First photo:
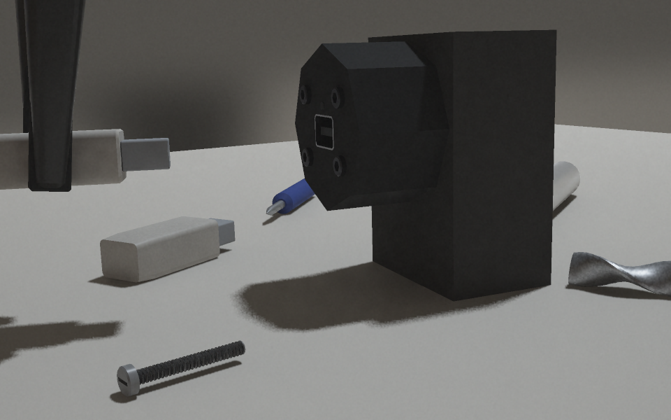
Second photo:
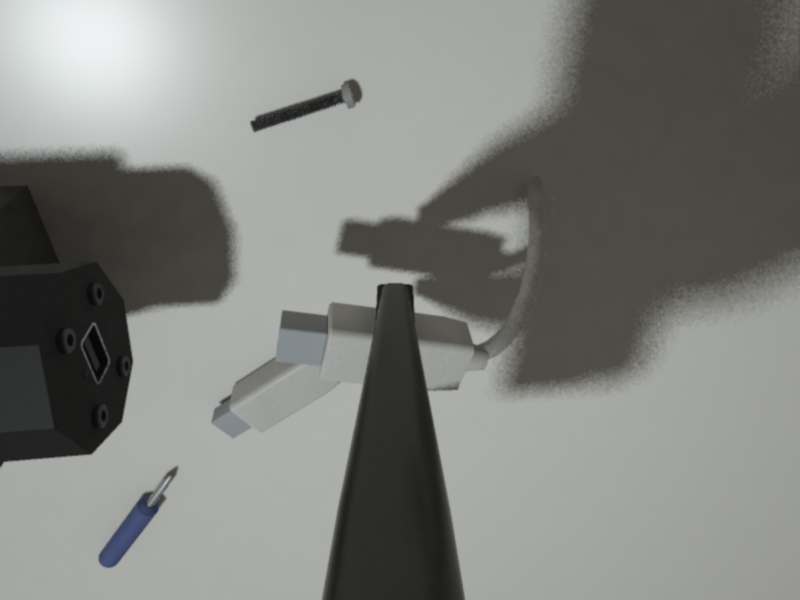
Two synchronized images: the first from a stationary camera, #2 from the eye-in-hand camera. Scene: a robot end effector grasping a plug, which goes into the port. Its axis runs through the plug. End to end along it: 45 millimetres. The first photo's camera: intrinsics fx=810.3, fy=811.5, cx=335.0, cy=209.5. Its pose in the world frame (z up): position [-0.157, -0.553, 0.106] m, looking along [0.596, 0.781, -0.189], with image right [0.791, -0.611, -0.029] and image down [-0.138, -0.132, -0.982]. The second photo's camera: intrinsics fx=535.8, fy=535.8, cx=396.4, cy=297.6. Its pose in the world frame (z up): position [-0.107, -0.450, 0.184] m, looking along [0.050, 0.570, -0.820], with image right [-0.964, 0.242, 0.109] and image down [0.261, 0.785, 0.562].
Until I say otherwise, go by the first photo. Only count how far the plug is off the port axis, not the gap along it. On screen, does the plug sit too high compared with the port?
No

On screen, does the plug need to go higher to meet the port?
Yes

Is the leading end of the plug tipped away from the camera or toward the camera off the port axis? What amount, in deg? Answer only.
Toward, 13°

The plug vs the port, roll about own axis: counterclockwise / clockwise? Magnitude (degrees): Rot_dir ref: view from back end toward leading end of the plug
Counterclockwise, 4°

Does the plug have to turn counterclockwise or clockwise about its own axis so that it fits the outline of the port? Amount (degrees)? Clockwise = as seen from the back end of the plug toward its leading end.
Clockwise, 4°

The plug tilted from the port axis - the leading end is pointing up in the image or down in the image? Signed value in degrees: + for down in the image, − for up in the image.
+1

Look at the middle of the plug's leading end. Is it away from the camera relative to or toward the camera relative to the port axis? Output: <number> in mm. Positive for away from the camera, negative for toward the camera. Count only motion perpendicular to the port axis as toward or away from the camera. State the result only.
+1
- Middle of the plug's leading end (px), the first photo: (169, 153)
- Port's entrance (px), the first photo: (324, 131)
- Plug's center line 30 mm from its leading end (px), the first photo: (35, 159)
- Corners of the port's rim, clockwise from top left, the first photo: (315, 115), (332, 118), (333, 148), (316, 144)
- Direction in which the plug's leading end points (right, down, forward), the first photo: [0.98, -0.06, 0.17]
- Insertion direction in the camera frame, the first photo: [0.92, -0.10, 0.39]
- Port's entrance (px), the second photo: (95, 353)
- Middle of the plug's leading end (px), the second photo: (278, 335)
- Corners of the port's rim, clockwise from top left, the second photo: (93, 323), (109, 361), (97, 384), (81, 344)
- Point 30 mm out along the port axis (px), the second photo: (235, 344)
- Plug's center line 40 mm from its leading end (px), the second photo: (443, 354)
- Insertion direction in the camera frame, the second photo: [-0.99, 0.06, -0.09]
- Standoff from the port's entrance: 39 mm
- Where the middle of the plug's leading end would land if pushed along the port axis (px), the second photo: (100, 347)
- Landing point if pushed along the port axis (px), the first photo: (323, 141)
